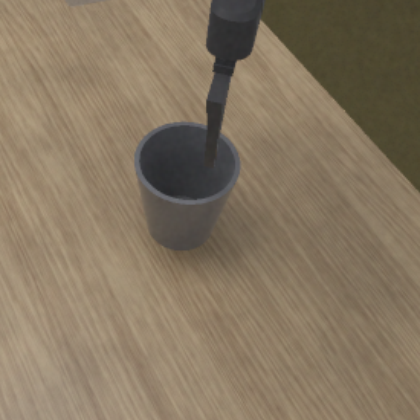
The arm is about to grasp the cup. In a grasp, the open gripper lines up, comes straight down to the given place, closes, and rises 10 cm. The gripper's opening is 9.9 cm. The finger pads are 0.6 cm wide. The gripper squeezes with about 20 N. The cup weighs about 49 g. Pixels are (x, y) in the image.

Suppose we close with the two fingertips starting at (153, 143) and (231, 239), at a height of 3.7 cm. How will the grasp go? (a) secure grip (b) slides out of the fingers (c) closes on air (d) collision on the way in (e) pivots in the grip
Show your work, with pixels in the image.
Way in: clear.
The fingers overlap it by 3.6 cm from their tips.
Width at the pads: 6.8 cm
Once gripped, the pads press on it about 15° from head-on.
Weight: about 49 g
Center of mass: (183, 195), 0.6 cm horizontally from the middle of where it's gripped
The pads can hold that.
Answer: a
